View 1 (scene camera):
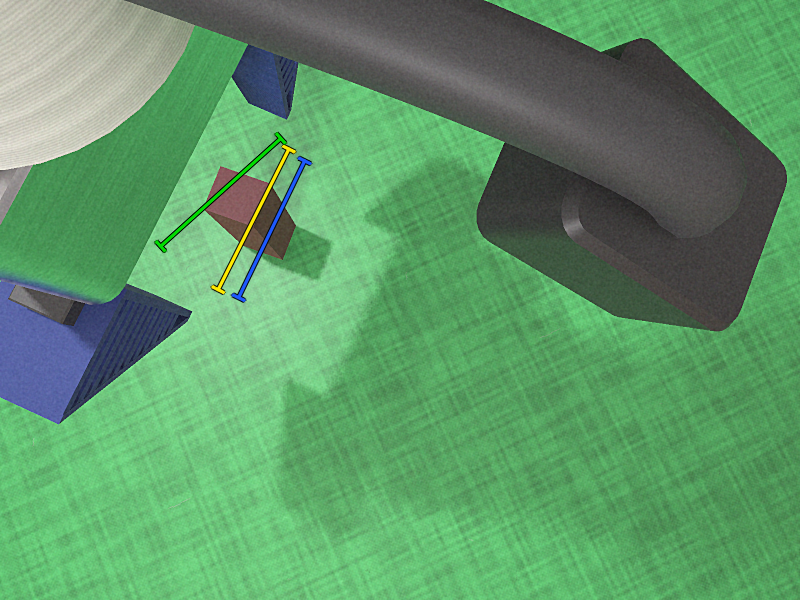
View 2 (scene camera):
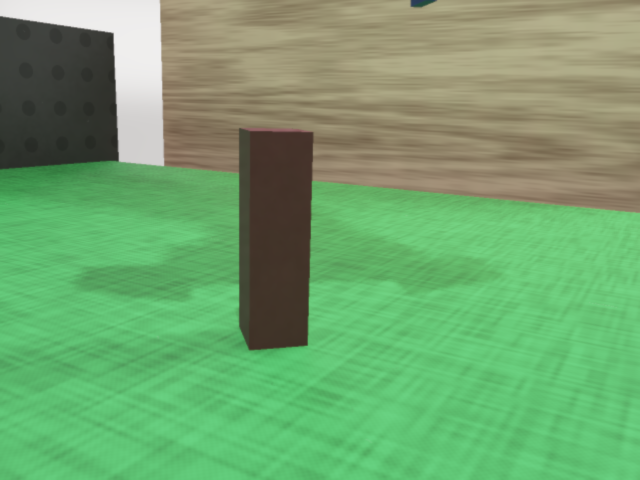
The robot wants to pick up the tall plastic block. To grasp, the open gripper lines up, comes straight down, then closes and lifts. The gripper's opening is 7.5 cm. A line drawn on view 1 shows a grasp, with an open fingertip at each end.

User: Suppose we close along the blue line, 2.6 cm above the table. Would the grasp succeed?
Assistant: Yes.

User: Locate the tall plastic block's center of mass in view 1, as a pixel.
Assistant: (255, 218)
